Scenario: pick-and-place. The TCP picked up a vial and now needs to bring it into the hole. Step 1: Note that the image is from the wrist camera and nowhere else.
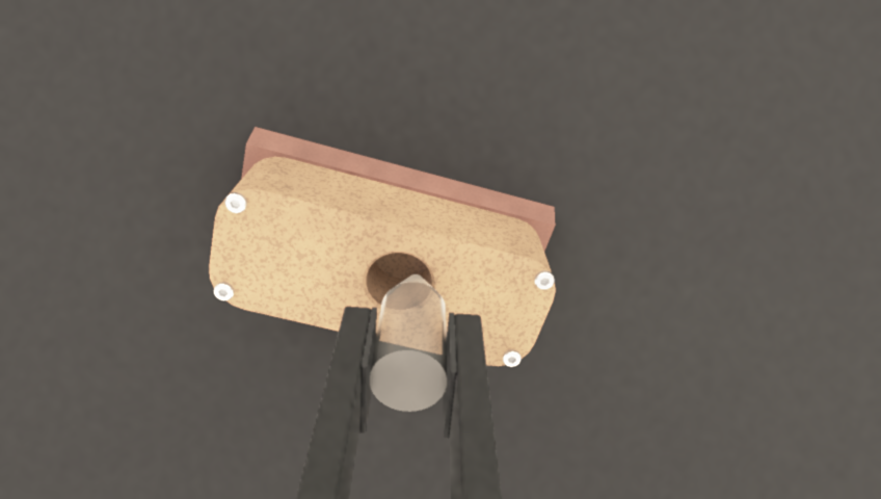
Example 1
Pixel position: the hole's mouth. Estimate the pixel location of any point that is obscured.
(398, 283)
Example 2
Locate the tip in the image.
(415, 280)
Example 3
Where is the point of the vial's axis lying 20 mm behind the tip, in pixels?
(412, 317)
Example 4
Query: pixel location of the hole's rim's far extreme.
(396, 311)
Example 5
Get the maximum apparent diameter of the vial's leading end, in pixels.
15
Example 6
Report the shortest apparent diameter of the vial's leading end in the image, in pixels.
13
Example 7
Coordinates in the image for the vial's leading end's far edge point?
(414, 287)
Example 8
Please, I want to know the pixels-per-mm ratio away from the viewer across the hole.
2.8
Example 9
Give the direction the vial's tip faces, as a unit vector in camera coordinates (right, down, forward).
[0.00, -0.46, 0.89]
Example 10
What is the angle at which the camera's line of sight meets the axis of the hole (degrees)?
30
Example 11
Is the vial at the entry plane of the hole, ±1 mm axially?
yes
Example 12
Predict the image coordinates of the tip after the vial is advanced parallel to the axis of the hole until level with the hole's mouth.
(415, 280)
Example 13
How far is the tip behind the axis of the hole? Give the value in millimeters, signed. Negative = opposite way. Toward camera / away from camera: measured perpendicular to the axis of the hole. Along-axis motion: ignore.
-1.6
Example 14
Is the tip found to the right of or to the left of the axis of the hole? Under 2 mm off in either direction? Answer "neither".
right
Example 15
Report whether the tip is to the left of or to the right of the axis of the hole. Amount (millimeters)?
5.0 mm right
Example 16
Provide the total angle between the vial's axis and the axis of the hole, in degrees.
0
